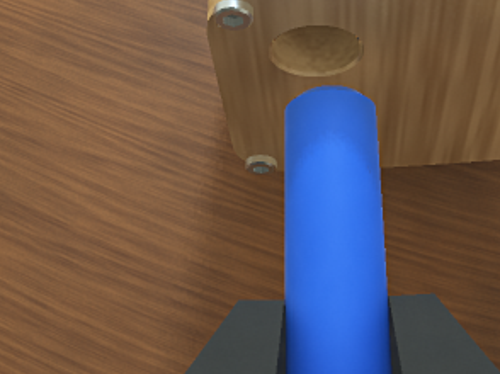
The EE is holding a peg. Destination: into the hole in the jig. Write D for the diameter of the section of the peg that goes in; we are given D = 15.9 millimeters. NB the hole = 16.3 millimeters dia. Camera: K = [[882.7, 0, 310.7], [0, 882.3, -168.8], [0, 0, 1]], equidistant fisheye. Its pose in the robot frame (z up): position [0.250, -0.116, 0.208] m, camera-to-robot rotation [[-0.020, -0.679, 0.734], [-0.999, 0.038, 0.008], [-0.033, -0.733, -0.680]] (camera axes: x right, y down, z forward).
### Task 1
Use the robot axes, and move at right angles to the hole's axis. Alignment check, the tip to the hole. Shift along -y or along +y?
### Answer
+y
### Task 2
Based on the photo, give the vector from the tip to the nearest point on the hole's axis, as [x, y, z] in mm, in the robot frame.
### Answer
[0.0, 2.2, 1.0]
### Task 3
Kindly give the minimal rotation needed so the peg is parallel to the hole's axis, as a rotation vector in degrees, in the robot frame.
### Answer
[0, 0, 0]
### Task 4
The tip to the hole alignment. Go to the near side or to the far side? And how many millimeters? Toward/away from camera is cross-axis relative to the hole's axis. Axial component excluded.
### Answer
1.0 mm to the near side
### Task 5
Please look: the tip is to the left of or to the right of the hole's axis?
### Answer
Right
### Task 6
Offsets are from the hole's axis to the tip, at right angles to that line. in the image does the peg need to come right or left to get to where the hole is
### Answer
left
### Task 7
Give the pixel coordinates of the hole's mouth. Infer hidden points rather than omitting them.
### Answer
[316, 52]
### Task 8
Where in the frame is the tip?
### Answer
[330, 102]
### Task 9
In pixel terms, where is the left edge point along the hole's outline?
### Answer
[271, 53]
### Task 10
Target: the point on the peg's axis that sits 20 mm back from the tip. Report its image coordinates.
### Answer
[333, 206]
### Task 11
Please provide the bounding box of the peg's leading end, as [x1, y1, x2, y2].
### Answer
[296, 85, 363, 117]
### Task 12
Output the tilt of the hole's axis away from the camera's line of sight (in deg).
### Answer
57
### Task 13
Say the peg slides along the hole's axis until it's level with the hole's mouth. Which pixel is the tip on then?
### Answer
[328, 54]
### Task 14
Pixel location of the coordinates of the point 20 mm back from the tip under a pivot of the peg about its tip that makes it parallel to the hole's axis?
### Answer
[333, 205]
